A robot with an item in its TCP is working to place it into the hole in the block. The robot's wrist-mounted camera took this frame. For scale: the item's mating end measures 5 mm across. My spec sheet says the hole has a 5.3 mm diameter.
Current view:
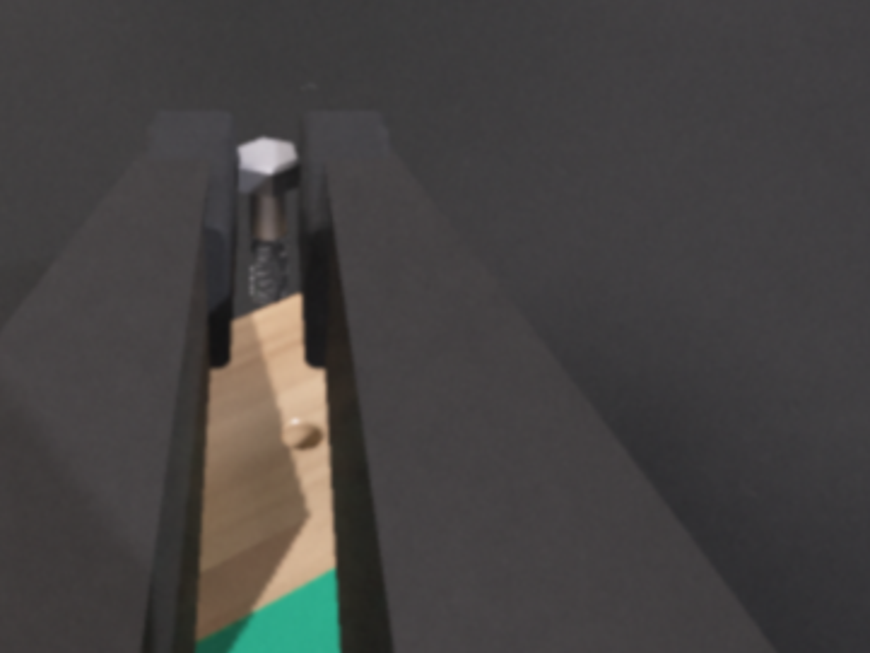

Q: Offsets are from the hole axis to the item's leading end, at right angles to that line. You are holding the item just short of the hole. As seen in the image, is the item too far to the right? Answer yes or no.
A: No

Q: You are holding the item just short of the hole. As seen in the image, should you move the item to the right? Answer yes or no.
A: Yes

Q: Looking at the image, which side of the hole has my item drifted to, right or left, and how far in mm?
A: Left, 5.0 mm

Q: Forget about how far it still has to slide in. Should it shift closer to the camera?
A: Yes

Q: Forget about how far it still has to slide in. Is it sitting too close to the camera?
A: No

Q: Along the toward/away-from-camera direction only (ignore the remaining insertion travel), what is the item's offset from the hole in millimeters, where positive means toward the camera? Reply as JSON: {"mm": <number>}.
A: {"mm": -12.6}

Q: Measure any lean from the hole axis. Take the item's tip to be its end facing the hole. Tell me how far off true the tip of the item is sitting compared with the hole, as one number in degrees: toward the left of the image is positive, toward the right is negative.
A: -2°

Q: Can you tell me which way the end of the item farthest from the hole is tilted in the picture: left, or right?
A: Left
